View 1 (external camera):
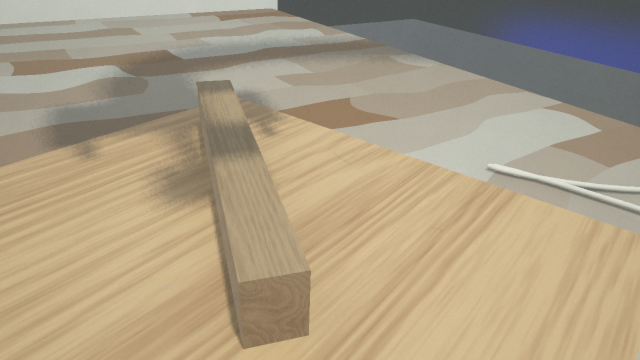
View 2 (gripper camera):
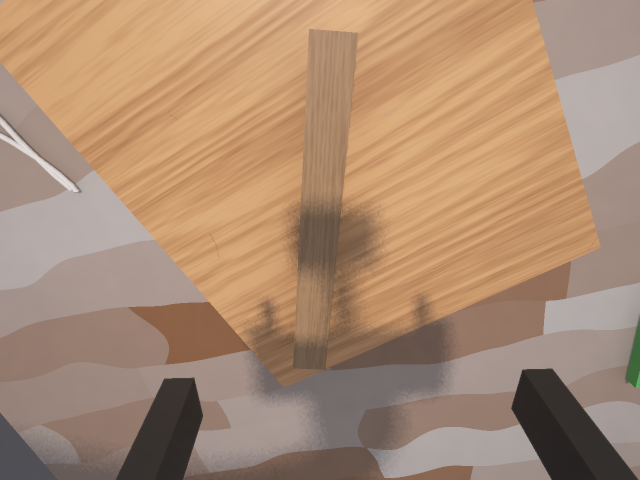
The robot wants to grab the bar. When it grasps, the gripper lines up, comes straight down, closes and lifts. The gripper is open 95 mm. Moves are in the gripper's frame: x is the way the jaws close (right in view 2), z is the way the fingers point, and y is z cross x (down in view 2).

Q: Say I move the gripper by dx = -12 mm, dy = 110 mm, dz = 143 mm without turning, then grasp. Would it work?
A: Yes

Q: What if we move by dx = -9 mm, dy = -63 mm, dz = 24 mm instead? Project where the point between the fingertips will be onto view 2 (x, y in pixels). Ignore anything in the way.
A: [322, 165]

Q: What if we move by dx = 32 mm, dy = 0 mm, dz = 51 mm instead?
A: [419, 293]

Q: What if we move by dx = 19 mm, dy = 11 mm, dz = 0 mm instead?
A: [417, 415]

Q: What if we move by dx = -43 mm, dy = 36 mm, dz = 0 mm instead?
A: [231, 471]

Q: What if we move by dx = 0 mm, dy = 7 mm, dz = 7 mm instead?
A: [354, 389]

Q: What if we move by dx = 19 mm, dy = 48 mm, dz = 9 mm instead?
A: [402, 462]

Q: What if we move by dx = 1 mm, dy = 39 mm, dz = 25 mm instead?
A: [352, 411]
